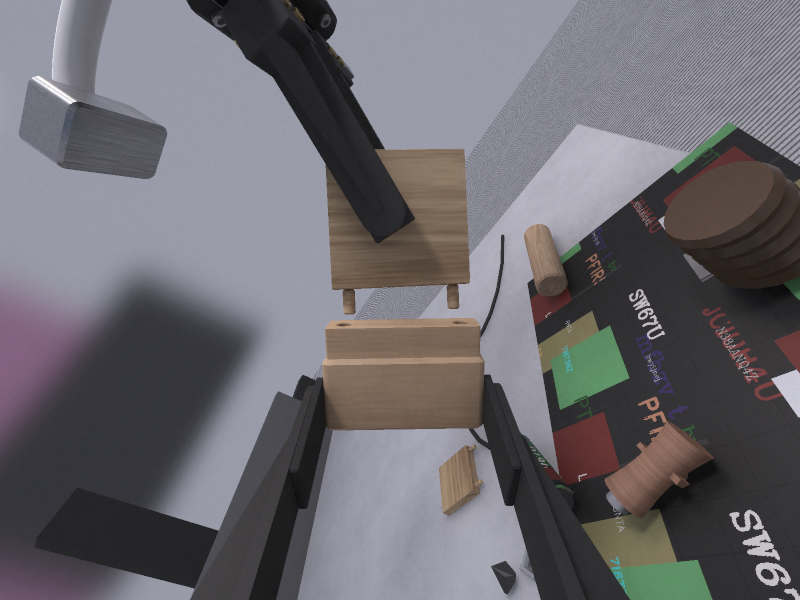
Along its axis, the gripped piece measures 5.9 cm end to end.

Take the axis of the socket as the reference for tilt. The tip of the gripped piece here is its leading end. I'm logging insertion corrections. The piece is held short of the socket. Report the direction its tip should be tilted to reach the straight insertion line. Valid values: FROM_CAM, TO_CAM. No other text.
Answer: FROM_CAM

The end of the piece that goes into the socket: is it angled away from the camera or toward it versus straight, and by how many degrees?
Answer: Toward the camera, 9.5°

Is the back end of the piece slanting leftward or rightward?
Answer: It slants leftward.

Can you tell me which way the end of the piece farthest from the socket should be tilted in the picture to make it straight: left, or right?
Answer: Right

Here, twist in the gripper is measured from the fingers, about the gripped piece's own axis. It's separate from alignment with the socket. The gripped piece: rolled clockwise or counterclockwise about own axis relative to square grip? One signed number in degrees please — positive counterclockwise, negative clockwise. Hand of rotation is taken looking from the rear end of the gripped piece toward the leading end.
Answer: 20.6

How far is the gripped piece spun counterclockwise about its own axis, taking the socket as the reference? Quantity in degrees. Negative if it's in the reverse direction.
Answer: 6.0

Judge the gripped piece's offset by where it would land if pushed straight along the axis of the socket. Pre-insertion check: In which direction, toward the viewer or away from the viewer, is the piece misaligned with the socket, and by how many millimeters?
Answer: Away from the viewer, 13.8 mm

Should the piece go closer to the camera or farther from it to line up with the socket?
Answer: Closer

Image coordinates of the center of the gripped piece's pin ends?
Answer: (402, 311)

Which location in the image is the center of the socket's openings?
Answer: (402, 323)

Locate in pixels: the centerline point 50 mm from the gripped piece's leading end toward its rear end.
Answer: (395, 176)

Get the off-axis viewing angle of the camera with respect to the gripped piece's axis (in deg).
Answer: 86.9°

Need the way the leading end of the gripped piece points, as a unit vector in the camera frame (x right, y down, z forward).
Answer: [0.05, 1.00, 0.02]

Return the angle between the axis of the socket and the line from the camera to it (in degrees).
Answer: 75.5°

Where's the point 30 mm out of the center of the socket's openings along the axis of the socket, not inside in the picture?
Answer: (400, 232)

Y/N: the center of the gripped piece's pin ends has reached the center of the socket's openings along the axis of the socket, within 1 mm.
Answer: yes

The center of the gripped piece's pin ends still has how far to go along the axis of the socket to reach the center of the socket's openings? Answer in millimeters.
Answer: 0.9 mm

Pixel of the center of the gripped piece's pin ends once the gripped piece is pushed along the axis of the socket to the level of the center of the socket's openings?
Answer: (402, 313)

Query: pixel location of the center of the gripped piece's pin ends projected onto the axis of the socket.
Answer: (402, 320)
